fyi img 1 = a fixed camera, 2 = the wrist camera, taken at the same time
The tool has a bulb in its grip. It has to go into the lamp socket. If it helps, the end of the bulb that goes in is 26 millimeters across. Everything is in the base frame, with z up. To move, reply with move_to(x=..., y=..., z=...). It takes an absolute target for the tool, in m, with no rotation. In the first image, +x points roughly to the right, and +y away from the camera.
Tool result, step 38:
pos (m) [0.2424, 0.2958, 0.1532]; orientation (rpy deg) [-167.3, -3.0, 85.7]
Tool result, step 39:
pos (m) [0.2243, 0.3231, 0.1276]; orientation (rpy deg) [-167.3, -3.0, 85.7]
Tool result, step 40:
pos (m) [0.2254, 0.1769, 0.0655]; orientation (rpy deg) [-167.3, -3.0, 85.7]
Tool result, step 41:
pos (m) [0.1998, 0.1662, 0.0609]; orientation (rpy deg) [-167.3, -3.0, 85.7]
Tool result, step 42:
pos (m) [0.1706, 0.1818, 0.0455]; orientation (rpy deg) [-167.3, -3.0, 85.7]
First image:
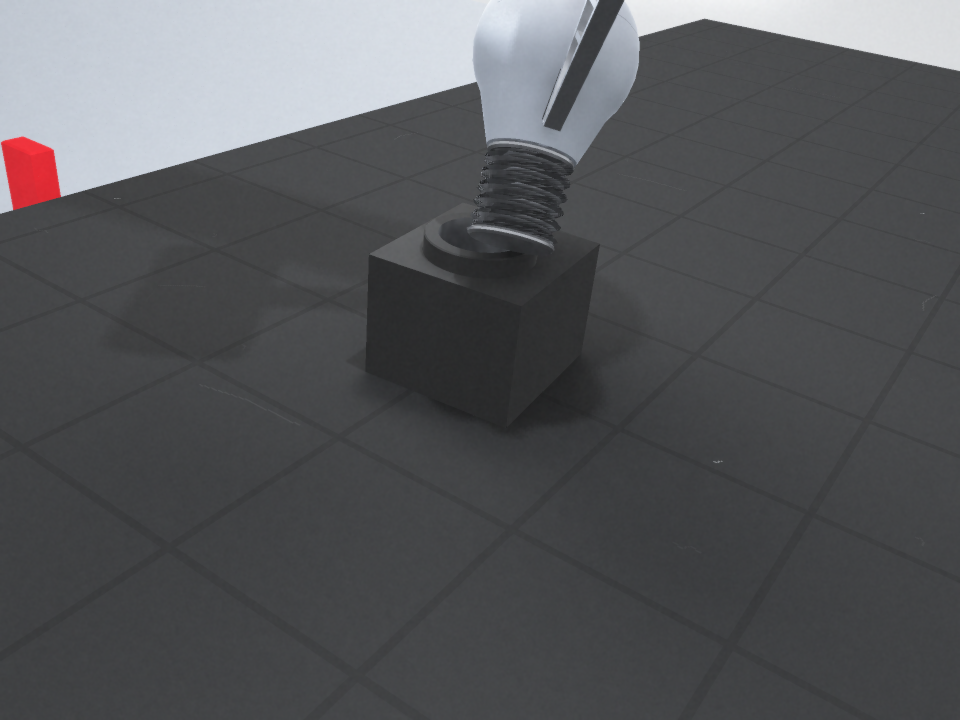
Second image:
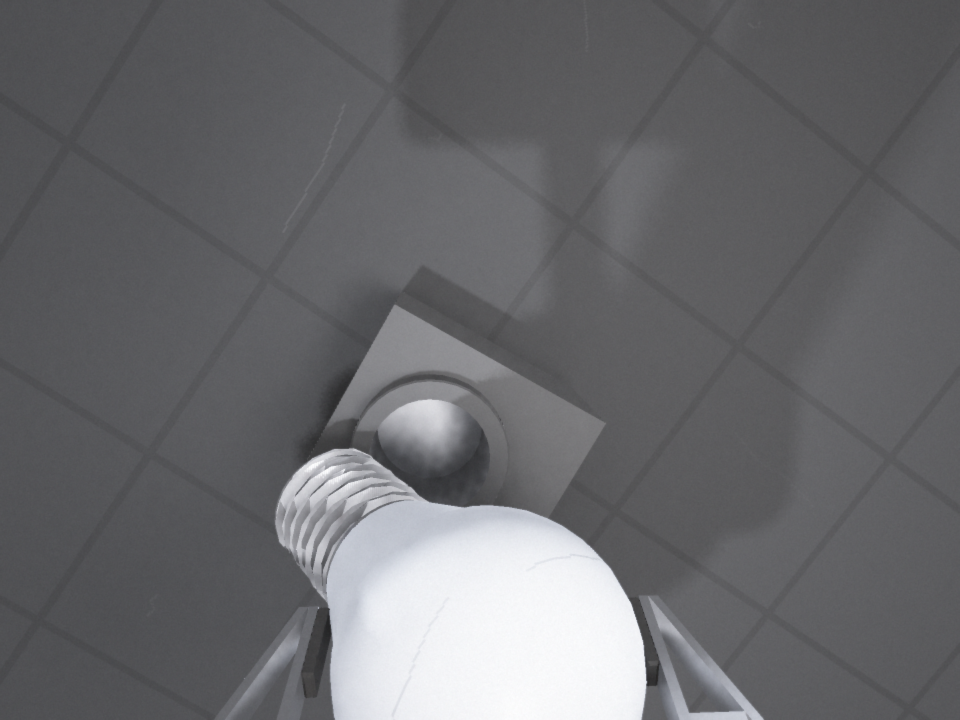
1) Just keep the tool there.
move_to(x=0.1706, y=0.1818, z=0.0455)

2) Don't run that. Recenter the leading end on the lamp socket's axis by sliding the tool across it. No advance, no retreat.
move_to(x=0.1656, y=0.2031, z=0.0455)
